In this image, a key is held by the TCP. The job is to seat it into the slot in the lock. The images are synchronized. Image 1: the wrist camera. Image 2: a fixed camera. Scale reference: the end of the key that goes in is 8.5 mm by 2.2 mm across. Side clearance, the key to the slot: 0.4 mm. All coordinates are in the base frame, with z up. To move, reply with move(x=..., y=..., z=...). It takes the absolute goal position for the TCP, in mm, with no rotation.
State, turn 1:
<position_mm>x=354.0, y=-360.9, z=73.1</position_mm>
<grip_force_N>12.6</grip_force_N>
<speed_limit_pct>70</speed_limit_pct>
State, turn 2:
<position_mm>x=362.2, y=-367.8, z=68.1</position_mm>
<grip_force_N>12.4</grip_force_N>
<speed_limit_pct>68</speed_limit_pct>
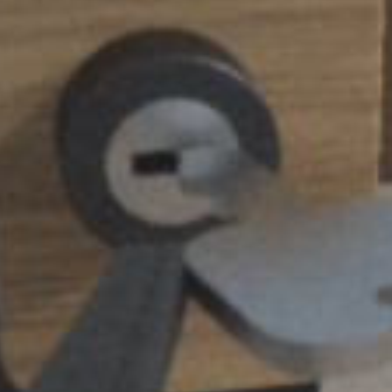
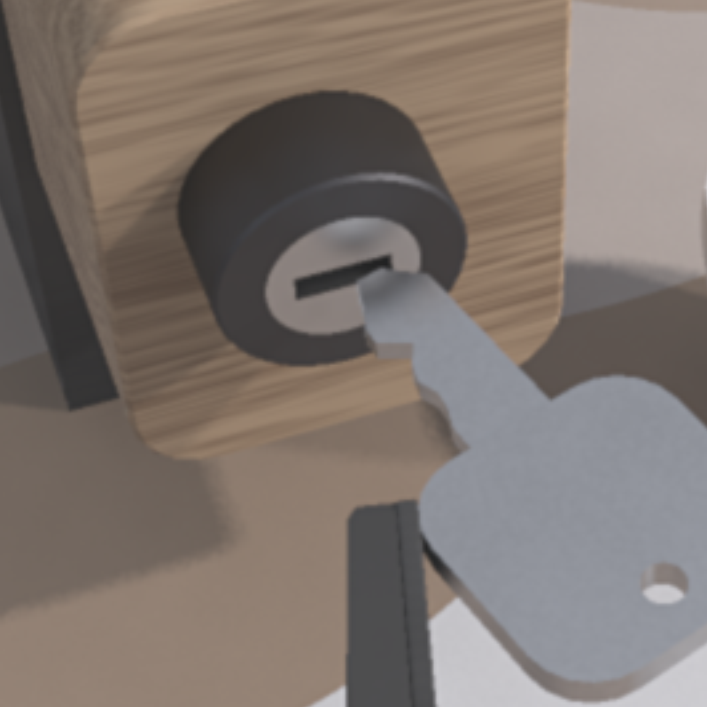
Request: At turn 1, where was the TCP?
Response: x=354.0, y=-360.9, z=73.1
